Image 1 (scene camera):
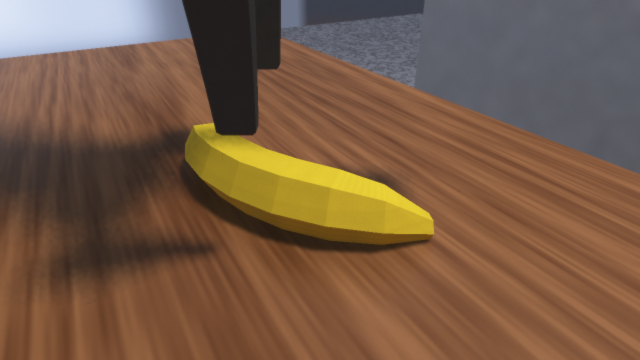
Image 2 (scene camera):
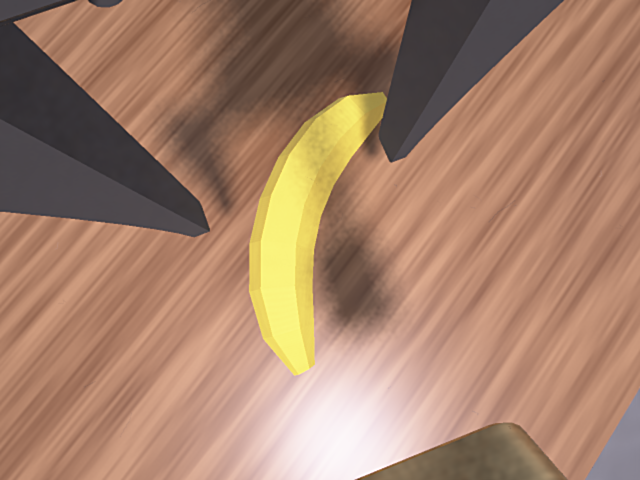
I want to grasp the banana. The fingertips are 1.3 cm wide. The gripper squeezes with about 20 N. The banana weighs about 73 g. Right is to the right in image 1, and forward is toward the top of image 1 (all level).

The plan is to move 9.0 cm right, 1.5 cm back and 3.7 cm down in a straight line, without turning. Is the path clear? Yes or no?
Yes
